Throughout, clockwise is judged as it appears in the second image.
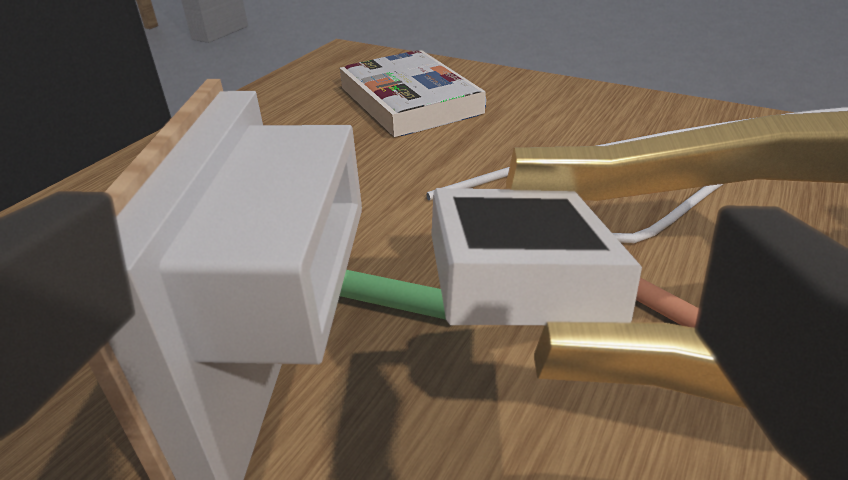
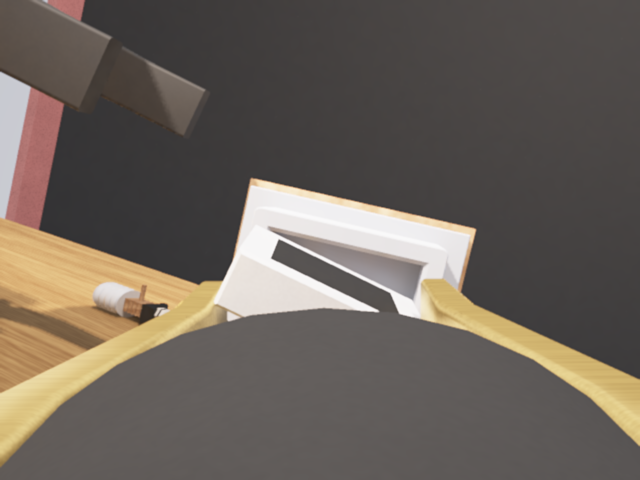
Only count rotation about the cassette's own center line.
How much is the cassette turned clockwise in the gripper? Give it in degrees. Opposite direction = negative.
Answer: 27
